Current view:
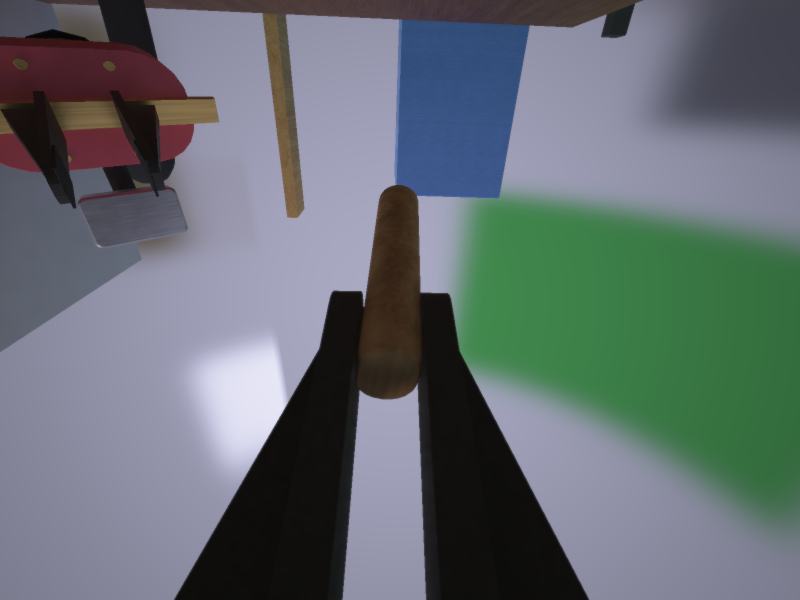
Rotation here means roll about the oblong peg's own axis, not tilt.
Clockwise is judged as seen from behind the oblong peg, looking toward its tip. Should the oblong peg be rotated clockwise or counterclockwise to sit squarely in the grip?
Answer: counterclockwise
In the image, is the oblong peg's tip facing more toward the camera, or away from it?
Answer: away
